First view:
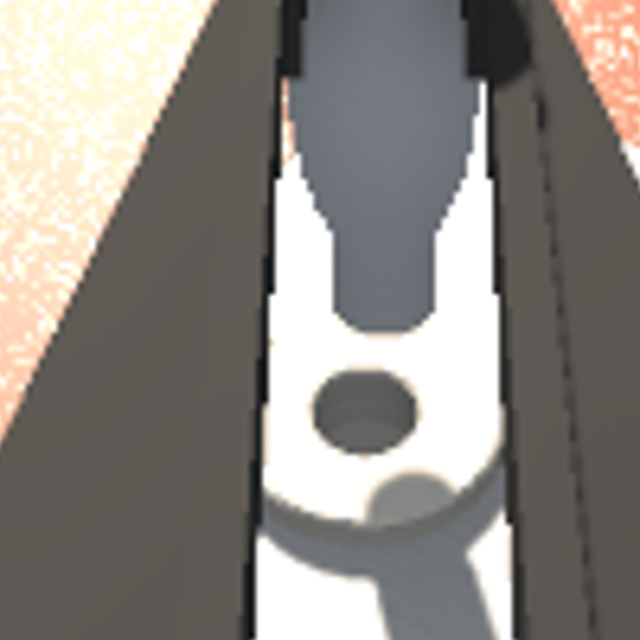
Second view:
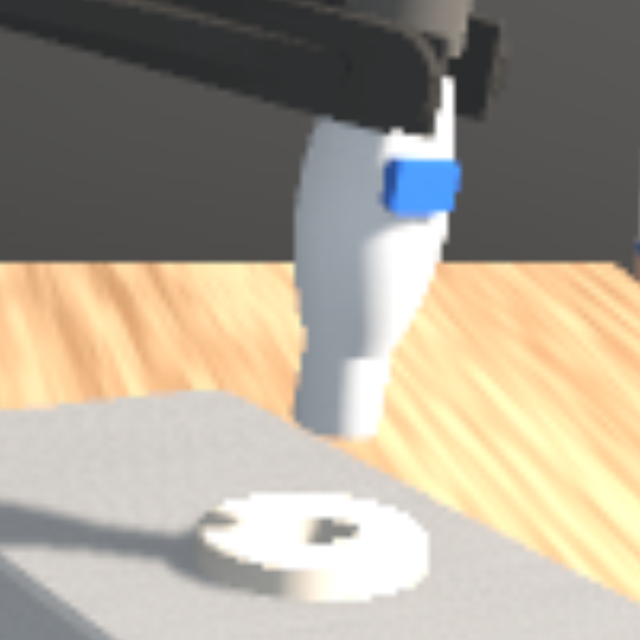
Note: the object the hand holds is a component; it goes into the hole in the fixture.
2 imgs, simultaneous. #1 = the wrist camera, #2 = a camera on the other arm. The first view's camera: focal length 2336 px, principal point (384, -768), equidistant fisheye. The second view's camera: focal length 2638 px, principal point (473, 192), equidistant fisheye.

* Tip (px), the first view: (383, 302)
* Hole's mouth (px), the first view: (365, 411)
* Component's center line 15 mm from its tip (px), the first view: (383, 160)
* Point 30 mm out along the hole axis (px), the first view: (360, 174)
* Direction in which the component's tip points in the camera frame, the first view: [0.00, 0.95, 0.31]
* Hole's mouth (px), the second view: (311, 527)
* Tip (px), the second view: (334, 424)
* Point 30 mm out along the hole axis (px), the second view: (324, 224)
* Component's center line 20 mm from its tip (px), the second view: (369, 223)
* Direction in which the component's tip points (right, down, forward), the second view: [-0.18, 0.95, 0.25]
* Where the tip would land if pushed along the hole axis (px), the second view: (328, 537)
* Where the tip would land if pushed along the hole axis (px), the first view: (384, 385)
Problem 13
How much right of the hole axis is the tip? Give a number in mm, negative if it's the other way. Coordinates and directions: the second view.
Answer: 1.8
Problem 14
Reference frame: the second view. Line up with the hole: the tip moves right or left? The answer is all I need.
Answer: Left
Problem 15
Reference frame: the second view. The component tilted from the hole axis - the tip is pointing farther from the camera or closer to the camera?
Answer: Farther
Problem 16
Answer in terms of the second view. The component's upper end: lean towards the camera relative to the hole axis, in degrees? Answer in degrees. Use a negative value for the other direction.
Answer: 3.9
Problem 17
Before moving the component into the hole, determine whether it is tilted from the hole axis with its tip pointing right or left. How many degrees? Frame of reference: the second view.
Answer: 7.0 deg left
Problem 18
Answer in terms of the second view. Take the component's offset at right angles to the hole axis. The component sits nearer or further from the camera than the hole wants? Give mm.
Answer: Nearer, 2.6 mm.
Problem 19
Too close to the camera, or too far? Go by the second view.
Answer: Too close.
